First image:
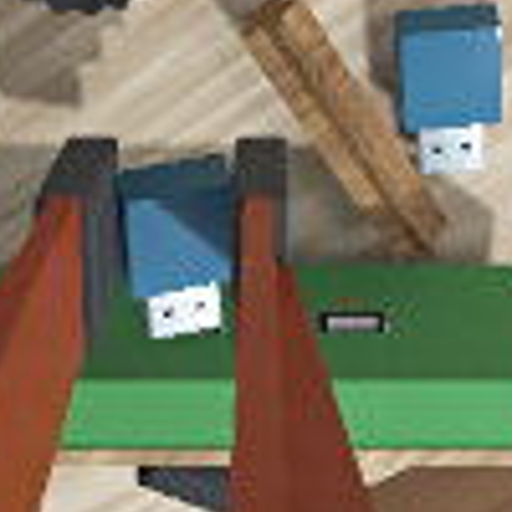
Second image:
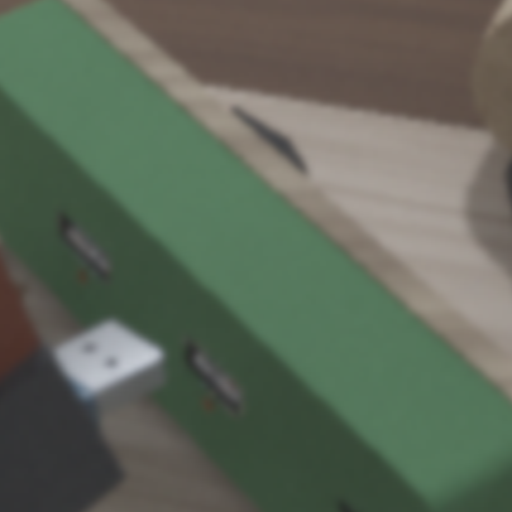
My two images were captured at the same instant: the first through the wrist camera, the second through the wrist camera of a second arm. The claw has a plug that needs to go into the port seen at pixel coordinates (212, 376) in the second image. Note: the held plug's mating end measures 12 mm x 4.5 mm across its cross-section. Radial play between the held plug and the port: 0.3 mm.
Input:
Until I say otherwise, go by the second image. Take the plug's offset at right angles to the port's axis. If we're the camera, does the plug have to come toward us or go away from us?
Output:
away from us
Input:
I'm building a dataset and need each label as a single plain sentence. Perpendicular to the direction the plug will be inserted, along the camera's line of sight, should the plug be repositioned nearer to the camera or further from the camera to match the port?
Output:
It should be repositioned further from the camera.
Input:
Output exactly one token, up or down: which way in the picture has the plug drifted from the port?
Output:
up
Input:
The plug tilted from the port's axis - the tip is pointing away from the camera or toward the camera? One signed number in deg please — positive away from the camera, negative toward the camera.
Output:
0
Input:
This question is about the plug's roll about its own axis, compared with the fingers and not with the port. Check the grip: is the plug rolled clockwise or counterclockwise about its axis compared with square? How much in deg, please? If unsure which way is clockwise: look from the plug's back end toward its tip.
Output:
counterclockwise, 16°
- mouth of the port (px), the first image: (188, 322)
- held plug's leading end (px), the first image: (182, 323)
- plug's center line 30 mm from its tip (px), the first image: (175, 194)
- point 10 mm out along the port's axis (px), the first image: (186, 285)
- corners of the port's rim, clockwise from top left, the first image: (156, 311), (221, 311), (220, 332), (154, 332)
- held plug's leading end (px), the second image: (139, 351)
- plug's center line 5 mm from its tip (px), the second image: (107, 368)
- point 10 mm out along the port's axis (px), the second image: (153, 407)
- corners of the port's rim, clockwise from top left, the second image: (186, 335), (241, 391), (238, 417), (184, 362)
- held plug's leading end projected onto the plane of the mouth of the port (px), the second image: (217, 312)
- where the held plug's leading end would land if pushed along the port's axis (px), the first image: (185, 370)
